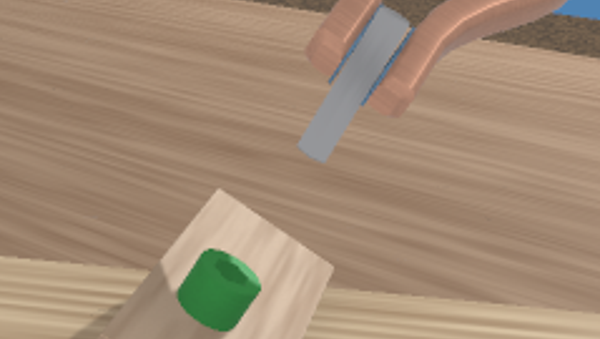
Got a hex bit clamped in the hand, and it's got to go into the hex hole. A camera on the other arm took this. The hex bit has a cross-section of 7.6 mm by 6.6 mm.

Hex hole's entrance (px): (231, 272)
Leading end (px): (311, 153)
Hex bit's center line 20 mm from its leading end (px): (363, 68)
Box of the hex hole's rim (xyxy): [214, 259, 247, 285]
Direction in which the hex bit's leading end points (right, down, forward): [-0.51, 0.78, 0.36]
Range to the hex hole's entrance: 25.2 cm
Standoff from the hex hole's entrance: 29.0 mm
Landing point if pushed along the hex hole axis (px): (237, 261)
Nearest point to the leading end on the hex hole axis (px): (306, 161)
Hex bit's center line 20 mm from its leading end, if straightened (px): (366, 72)
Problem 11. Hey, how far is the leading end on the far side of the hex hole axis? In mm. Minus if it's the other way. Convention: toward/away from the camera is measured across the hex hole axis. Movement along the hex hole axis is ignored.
5.6
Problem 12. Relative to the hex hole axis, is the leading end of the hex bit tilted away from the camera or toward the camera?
Toward
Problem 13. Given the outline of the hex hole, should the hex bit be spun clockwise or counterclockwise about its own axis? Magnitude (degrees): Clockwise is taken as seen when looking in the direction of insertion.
Can't tell exactly from this view: somewhere between 23.0° clockwise and 9.0° counterclockwise. I'd look again from closer, or from another side.
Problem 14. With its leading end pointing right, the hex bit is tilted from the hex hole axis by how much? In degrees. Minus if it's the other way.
2.8
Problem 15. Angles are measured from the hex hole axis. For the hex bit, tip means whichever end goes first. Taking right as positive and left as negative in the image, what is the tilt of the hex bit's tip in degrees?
2.8°
